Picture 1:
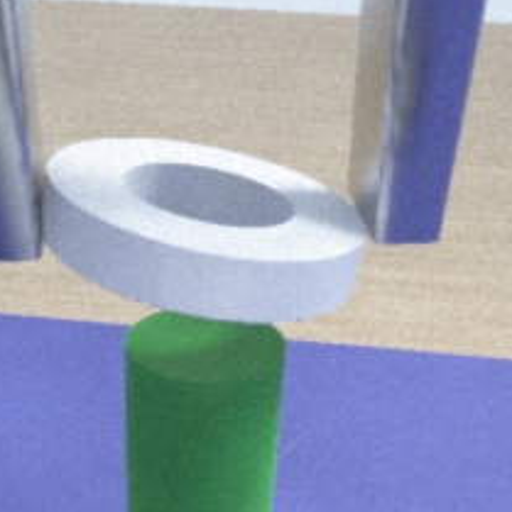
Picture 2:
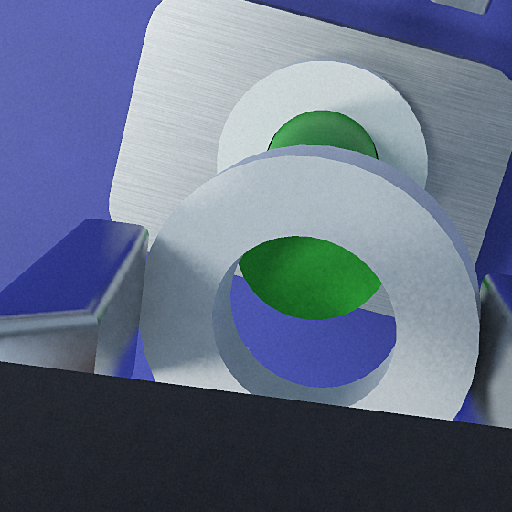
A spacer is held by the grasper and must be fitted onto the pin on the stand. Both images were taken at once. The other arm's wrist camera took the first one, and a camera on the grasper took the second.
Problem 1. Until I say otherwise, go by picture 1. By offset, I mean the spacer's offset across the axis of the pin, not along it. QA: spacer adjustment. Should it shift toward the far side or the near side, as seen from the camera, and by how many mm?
Near side, 4.5 mm

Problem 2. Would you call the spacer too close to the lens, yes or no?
No

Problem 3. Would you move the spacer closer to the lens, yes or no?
Yes

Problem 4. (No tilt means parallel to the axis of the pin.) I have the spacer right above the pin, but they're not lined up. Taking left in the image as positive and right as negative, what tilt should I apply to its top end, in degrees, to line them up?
9°

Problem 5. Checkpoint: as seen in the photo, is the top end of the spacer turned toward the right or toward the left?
right

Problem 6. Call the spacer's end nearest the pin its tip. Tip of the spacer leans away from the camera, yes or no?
No

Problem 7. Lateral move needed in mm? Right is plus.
1.5 mm

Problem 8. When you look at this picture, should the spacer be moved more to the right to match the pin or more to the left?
right

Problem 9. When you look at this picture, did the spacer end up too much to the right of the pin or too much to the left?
left
